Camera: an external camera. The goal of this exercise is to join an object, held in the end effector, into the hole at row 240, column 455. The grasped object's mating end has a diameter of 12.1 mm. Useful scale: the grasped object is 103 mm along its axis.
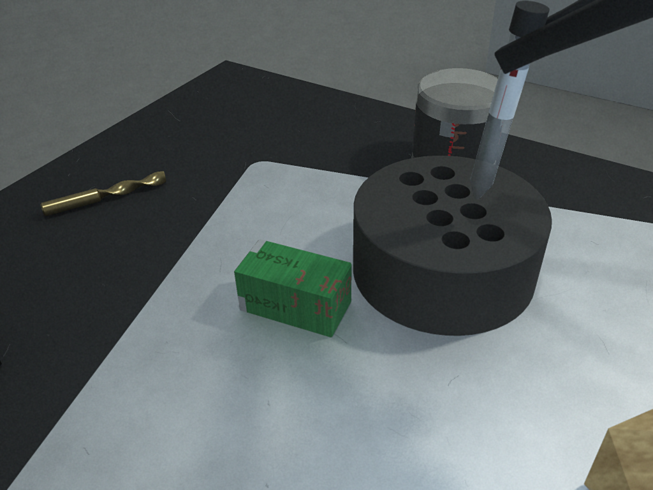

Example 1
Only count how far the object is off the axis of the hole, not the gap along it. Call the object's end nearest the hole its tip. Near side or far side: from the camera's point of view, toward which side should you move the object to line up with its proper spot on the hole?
Near side
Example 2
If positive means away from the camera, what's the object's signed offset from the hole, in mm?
+18 mm
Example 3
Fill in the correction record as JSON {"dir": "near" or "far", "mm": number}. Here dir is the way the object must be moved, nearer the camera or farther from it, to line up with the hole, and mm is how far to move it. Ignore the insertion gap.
{"dir": "near", "mm": 18}
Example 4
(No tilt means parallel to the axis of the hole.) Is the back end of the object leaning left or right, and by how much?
Right, 6°
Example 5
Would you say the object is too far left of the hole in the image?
No
